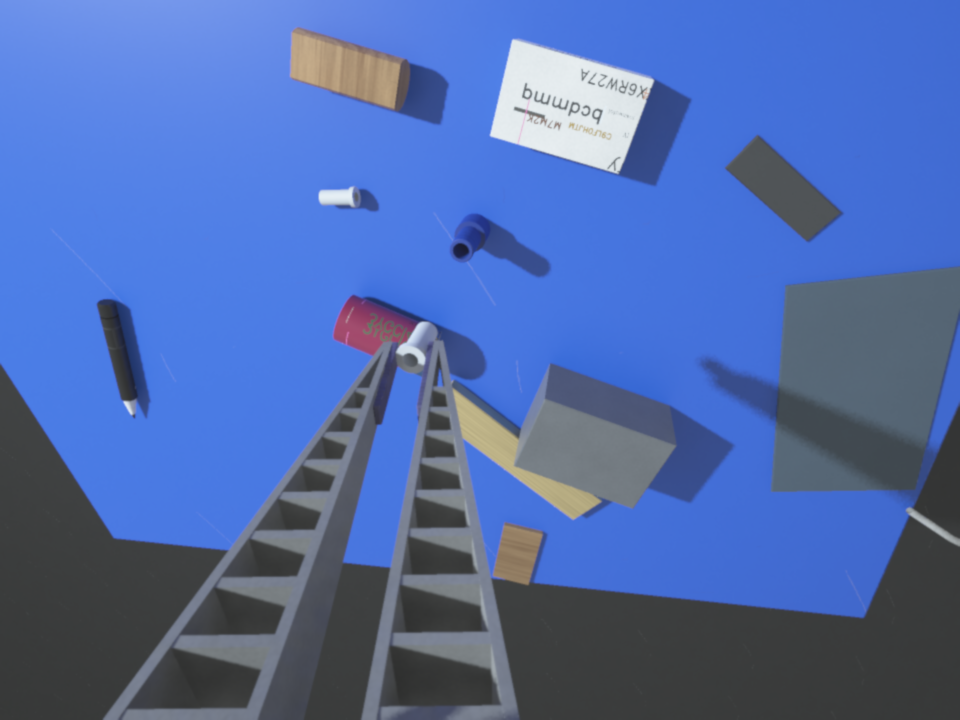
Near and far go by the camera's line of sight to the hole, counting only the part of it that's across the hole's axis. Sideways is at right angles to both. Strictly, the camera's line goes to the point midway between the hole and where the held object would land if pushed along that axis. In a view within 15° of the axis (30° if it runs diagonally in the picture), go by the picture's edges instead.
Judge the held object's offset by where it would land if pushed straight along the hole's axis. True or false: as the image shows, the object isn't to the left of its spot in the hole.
True
